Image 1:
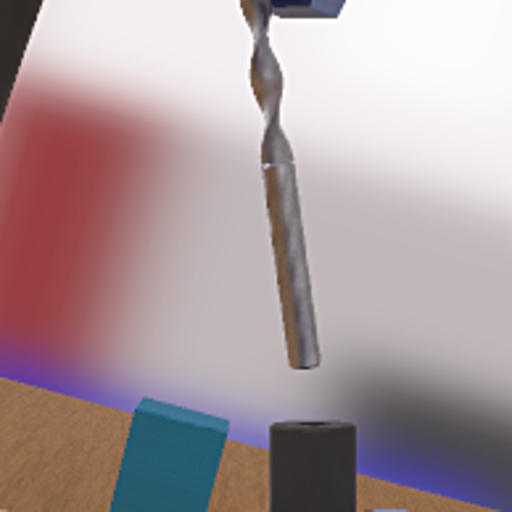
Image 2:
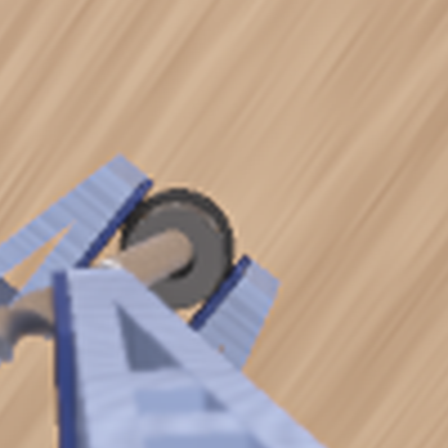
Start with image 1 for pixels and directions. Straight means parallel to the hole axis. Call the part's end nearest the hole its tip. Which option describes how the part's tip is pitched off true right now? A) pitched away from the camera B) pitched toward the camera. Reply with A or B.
A
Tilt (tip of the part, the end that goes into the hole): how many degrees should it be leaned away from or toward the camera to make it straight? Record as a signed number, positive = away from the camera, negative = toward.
-10°
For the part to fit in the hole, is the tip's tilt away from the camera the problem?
Yes
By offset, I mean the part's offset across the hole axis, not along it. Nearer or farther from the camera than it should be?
farther
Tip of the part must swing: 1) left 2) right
1
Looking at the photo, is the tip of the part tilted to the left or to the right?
To the right.
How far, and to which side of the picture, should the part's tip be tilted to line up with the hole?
8° to the left
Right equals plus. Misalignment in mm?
-1.1 mm
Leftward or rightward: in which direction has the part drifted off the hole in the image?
Leftward
